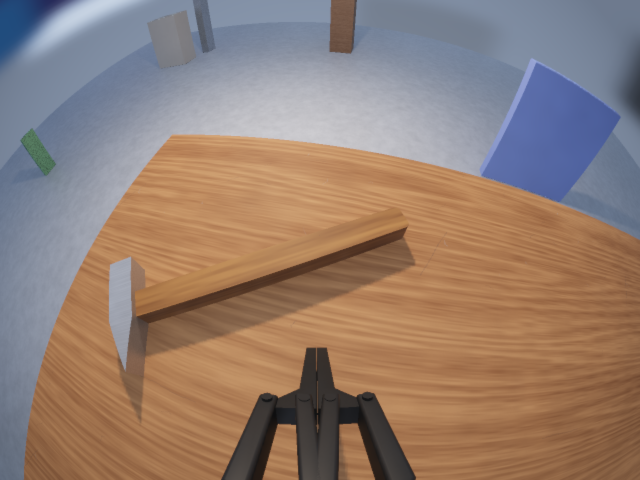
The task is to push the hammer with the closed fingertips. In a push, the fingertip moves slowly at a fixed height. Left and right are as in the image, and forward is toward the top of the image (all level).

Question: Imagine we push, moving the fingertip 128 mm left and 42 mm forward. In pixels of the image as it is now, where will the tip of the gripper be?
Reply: [144, 280]

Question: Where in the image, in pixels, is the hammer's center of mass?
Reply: [144, 301]

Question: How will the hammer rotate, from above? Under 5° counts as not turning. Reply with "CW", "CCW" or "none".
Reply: CCW
